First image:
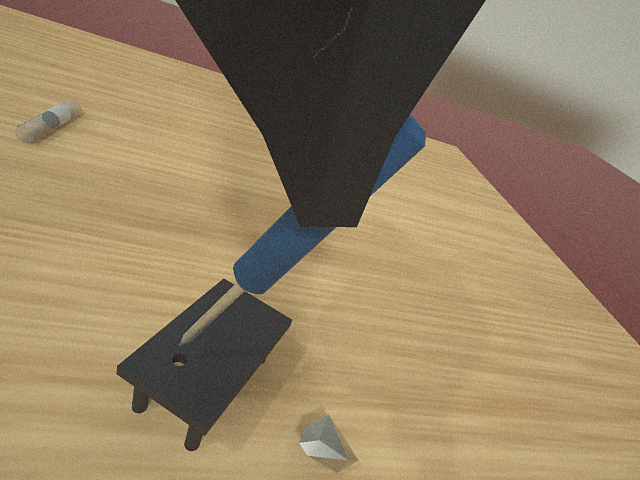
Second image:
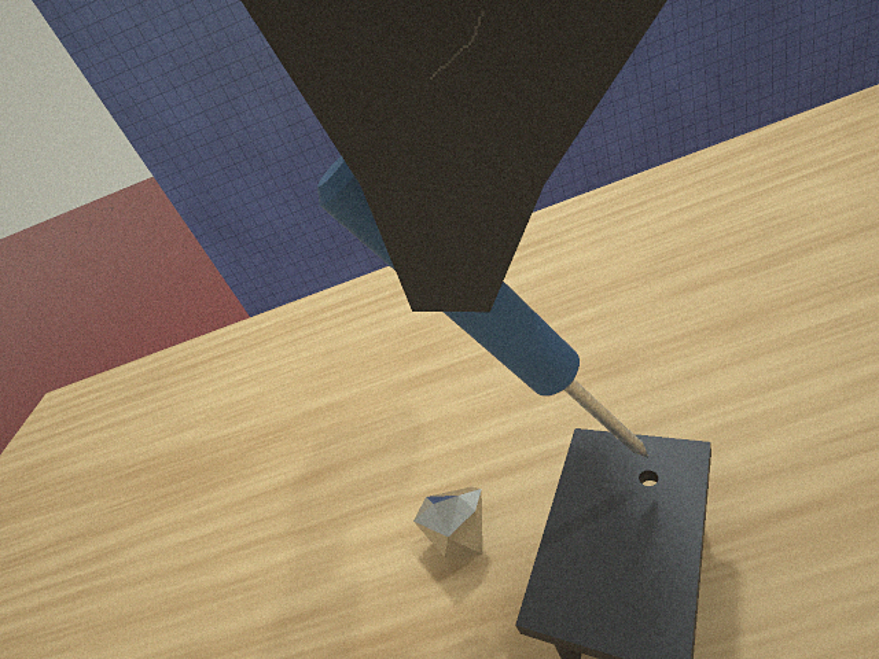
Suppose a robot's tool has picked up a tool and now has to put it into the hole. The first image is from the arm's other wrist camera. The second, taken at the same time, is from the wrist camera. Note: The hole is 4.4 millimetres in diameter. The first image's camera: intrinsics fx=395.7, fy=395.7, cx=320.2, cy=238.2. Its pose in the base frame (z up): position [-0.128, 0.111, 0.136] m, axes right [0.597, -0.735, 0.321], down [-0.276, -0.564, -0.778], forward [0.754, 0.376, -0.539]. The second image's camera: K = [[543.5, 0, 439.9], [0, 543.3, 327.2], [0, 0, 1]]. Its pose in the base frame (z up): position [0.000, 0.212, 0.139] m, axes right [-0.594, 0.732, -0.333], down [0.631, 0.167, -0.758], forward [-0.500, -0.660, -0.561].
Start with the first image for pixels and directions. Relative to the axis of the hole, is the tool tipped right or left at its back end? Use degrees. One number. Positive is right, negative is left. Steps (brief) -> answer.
Lower end at (179, 345)
50 mm back along its center line: (284, 245)
If it were straight, that would be at (207, 211)
The difference has a component of 82.3 px right
At about 4.13 px/mm, that's 82.3 / 4.13 = 19.9 mm
Its back end leans asin(19.9 / 50) = 23° that way, so its lower end points left
So: +23
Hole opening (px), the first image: (179, 360)
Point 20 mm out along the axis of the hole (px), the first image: (188, 317)
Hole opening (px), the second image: (648, 477)
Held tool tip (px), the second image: (647, 456)
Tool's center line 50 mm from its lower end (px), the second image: (511, 331)
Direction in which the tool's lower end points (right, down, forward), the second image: [0.68, 0.58, 0.45]
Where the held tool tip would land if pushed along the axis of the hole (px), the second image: (651, 476)
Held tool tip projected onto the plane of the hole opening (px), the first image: (176, 360)
